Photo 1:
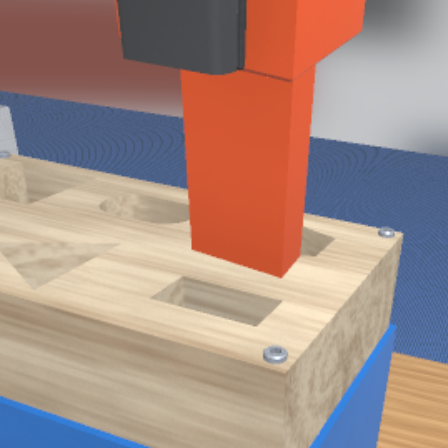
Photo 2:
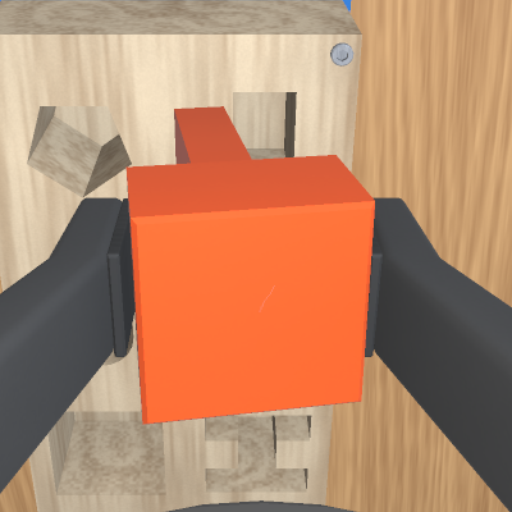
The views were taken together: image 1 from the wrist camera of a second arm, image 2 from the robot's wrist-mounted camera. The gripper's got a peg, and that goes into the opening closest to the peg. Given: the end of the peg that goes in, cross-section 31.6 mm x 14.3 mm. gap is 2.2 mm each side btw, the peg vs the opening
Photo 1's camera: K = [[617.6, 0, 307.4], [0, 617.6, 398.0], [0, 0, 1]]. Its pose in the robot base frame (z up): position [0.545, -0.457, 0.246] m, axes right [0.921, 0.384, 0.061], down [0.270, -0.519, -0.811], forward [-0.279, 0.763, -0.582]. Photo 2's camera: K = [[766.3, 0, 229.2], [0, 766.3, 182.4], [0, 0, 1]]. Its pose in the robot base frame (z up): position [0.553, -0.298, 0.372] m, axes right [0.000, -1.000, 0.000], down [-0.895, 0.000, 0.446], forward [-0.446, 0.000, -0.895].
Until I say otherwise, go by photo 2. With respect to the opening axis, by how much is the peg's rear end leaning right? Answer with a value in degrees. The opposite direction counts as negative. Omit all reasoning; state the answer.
9
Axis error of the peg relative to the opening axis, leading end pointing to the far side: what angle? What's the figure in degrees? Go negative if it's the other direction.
5
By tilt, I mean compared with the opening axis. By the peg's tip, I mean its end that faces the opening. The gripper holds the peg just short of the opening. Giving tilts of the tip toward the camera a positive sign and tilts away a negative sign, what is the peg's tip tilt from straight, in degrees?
-5°
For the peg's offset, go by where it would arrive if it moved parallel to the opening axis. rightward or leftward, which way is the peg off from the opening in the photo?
leftward
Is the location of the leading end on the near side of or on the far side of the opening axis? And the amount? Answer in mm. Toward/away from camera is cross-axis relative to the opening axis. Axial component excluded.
0 mm
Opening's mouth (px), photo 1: [217, 299]
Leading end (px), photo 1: [246, 252]
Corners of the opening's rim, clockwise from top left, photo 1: [149, 298], [182, 275], [283, 300], [256, 326]
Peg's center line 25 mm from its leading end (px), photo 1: [247, 178]
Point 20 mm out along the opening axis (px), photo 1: [215, 236]
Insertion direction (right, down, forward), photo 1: [-0.06, 0.81, 0.58]
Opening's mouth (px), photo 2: [263, 148]
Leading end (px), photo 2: [200, 159]
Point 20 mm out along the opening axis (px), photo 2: [266, 177]
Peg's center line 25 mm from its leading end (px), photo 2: [211, 191]
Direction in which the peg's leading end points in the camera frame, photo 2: [-0.15, -0.36, 0.92]
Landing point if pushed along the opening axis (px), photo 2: [201, 148]
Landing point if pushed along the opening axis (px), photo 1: [246, 276]
